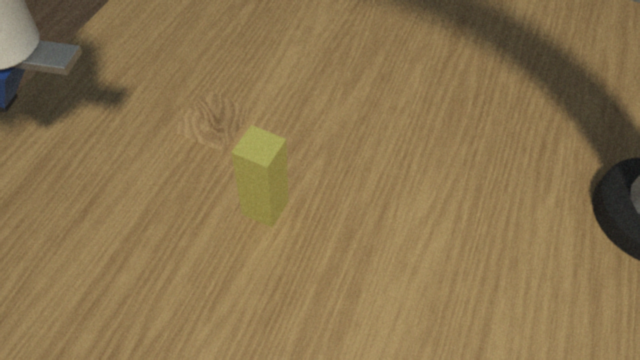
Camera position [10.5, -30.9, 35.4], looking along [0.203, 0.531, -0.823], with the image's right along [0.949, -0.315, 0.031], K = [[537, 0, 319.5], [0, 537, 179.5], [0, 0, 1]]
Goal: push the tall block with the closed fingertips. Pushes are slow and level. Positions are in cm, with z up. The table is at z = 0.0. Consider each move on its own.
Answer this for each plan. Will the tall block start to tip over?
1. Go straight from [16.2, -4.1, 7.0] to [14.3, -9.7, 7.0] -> Yes
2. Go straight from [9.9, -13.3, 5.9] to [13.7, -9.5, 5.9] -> Yes
